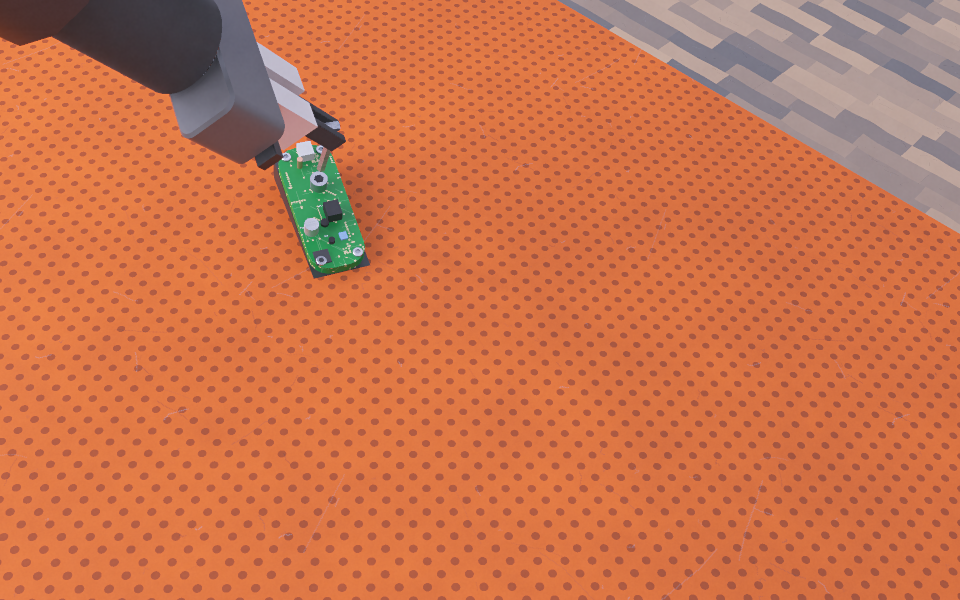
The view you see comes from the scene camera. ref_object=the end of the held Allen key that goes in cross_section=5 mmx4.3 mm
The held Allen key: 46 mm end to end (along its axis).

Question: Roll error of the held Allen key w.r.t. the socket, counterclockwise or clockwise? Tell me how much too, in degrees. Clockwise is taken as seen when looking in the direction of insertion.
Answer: Hard to tell from this view: somewhere between 24° clockwise and 8° counterclockwise. A closer look or another angle would help.
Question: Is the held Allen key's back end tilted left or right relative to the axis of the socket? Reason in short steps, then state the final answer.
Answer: Tip at (320, 168)
30 mm back along its center line: (329, 140)
If it were straight, that would be at (322, 135)
The difference has a component of 7.6 px right
At about 1.95 px/mm, that's 7.6 / 1.95 = 3.9 mm
Its back end leans asin(3.9 / 30) = 7° that way, so its tip points left
Answer: right
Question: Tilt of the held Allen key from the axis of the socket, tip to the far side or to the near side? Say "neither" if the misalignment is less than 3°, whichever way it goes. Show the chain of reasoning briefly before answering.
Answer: Tip at (320, 168)
30 mm back along its center line: (329, 140)
If it were straight, that would be at (322, 135)
The difference has a component of 3.7 px to the near side
At about 1.57 px/mm, that's 3.7 / 1.57 = 2.4 mm
Its back end leans asin(2.4 / 30) = 5° that way, so its tip points to the far side
Answer: far side
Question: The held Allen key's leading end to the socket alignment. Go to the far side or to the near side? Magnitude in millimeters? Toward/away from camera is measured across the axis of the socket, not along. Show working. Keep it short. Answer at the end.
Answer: Tip at (320, 168), socket at (318, 178)
Gap along the axis ≈ 12.0 mm
Pushed straight in, it lands at (320, 180)
Its miss has a component of 2.2 px to the near side
Scale that way ≈ 1.51 px/mm
Offset = 2.2 / 1.51 = 1.5 mm
Answer: far side, 1.5 mm
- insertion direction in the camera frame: [-0.15, 0.47, 0.87]
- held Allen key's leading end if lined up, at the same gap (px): (319, 166)
